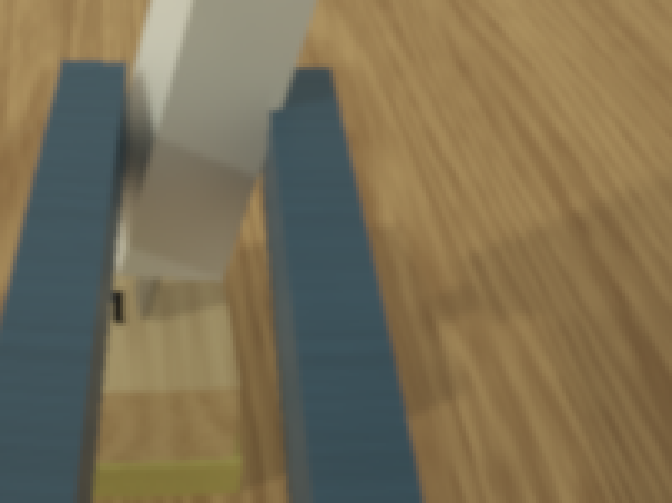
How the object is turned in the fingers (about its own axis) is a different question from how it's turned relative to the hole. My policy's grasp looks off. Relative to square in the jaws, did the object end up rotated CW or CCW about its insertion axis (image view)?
CCW

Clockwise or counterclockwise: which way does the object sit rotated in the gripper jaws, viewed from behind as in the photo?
Counterclockwise

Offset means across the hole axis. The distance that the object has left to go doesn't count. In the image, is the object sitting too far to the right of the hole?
Yes

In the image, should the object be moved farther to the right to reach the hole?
No

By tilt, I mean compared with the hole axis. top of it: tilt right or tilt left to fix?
left
